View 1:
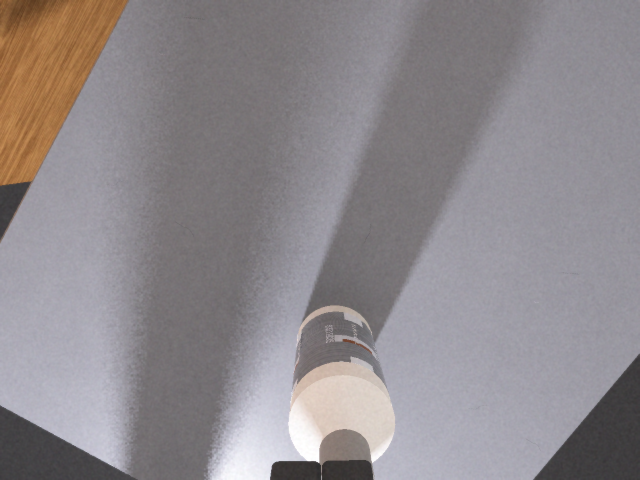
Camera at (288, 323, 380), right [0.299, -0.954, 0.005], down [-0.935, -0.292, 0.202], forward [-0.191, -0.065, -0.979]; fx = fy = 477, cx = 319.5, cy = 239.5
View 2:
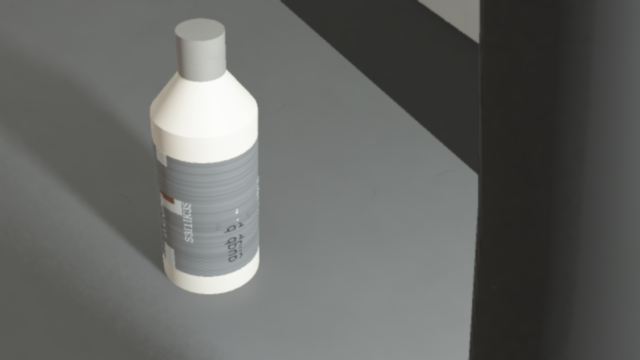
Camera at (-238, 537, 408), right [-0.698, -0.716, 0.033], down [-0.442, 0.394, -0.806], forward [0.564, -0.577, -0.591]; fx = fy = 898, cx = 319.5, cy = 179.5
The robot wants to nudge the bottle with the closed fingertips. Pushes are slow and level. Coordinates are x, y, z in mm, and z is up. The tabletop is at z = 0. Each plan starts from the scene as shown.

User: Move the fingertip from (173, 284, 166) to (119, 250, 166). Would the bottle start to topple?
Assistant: Yes

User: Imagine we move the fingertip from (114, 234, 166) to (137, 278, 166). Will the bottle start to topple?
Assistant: Yes.
